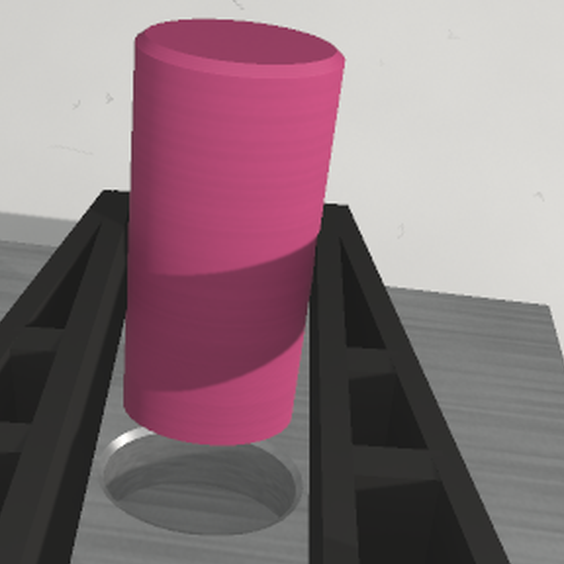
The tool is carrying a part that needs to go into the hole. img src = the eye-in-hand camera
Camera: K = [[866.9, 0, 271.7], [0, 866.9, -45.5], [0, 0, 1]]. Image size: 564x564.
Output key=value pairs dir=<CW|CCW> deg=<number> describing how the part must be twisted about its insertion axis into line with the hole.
dir=CW deg=3

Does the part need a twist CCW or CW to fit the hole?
It needs a 3° twist CW.

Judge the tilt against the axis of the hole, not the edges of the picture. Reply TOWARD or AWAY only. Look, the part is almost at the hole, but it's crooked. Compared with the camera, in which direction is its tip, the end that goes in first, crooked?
AWAY

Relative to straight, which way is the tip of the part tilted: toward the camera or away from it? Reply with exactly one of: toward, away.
away

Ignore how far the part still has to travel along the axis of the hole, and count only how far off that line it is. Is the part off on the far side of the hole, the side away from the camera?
Yes
